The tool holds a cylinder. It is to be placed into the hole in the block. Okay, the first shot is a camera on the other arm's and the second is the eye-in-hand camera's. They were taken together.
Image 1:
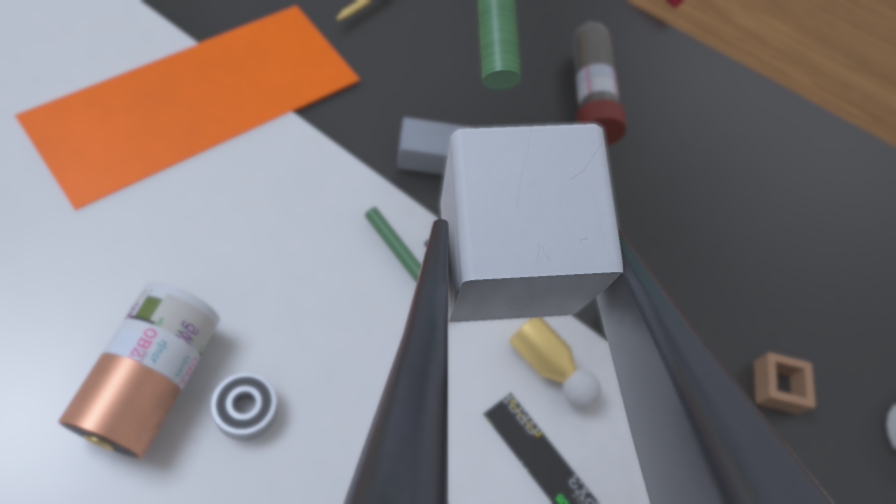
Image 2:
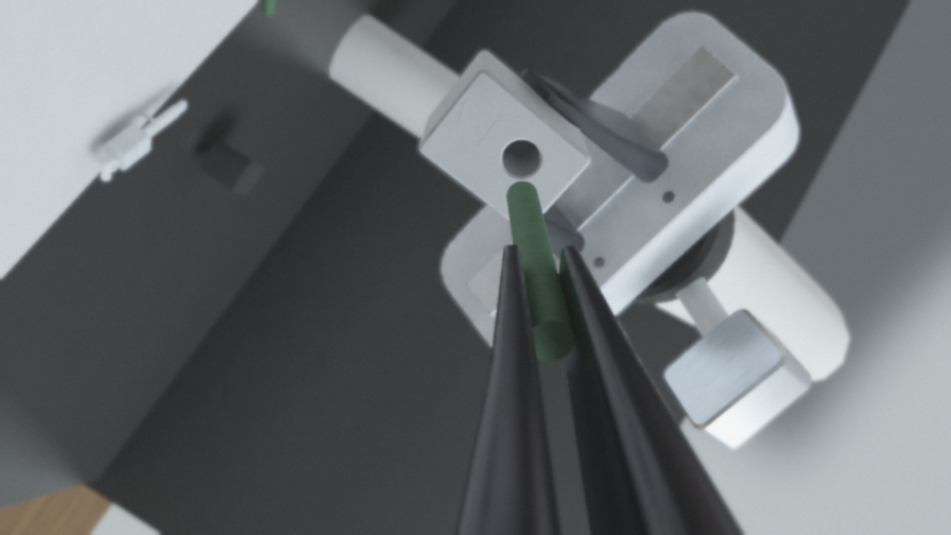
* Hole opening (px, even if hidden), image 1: [524, 158]
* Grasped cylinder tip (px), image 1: [501, 79]
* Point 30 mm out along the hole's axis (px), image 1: [509, 23]
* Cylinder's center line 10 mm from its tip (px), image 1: [498, 34]
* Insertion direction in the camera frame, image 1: [0.07, 0.96, -0.28]
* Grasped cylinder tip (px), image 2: [522, 195]
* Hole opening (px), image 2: [521, 158]
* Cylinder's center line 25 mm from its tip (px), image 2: [530, 237]
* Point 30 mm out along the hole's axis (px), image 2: [525, 201]
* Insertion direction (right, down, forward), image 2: [0.03, -0.44, 0.90]
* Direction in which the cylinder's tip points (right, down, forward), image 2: [-0.01, -0.43, 0.90]
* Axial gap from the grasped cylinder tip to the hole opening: 1.57 cm
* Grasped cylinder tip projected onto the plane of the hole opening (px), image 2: [520, 174]
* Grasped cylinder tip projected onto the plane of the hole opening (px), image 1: [509, 154]
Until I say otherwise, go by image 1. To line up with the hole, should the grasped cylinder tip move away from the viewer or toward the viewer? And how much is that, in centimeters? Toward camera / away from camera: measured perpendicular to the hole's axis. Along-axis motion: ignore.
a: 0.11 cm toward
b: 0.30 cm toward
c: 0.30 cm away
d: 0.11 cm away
c
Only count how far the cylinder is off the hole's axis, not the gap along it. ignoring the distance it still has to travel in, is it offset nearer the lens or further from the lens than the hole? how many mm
nearer the lens, 3.0 mm
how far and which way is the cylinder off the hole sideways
2.7 mm left
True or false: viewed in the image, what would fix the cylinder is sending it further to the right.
True
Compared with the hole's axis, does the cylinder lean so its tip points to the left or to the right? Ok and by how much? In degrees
2° left
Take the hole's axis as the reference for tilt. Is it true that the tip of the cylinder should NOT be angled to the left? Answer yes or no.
yes
